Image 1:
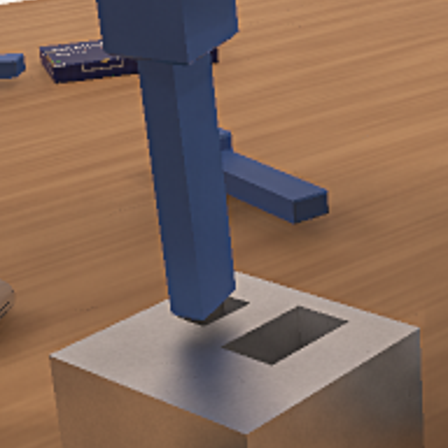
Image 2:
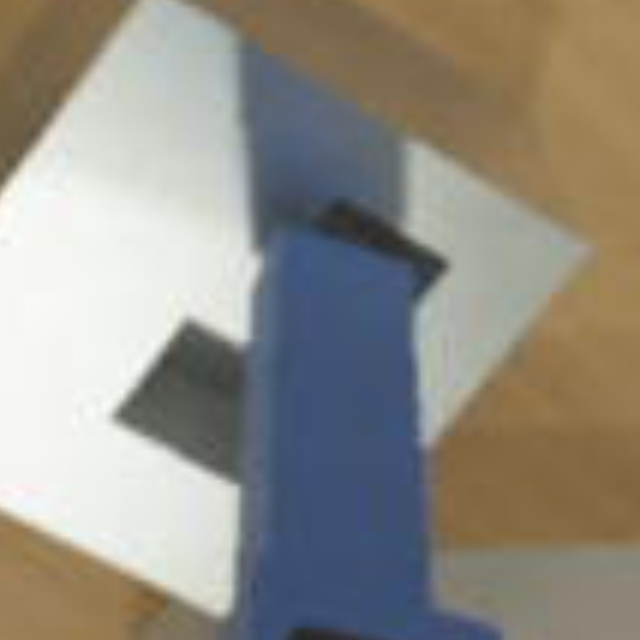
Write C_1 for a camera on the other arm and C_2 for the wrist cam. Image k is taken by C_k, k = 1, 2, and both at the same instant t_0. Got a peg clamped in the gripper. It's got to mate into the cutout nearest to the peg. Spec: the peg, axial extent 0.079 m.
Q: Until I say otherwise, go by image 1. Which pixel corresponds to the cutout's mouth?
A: (213, 310)
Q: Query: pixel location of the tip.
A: (204, 304)
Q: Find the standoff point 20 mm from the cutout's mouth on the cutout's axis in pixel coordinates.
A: (205, 218)
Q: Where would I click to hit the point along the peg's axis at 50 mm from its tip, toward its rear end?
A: (175, 69)
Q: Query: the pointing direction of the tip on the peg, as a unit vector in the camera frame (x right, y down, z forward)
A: [0.01, 0.90, 0.44]
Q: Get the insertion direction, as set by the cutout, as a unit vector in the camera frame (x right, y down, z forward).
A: [0.02, 0.94, 0.34]
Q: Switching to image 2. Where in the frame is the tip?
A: (330, 274)
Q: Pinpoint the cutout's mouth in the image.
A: (370, 262)
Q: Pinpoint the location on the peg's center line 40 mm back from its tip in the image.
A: (330, 549)
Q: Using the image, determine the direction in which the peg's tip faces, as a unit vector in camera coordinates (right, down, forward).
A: [0.04, -0.43, 0.90]
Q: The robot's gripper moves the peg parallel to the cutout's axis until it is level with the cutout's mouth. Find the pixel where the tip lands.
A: (326, 256)
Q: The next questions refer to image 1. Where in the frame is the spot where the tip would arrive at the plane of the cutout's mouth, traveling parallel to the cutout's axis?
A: (205, 318)
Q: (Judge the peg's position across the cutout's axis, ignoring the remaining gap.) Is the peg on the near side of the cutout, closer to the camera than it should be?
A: Yes
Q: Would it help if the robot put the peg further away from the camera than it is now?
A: Yes
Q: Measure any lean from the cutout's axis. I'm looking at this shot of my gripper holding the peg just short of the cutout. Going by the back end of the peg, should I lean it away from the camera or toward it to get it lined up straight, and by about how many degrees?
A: Away from the camera, 6°
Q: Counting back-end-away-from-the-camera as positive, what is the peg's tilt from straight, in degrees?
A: -6 degrees
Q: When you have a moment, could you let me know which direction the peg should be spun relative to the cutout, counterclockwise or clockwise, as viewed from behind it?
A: Clockwise
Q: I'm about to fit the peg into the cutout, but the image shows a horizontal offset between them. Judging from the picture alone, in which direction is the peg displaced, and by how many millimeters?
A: Left, 1.7 mm.
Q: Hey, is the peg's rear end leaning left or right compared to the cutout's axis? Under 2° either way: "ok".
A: ok
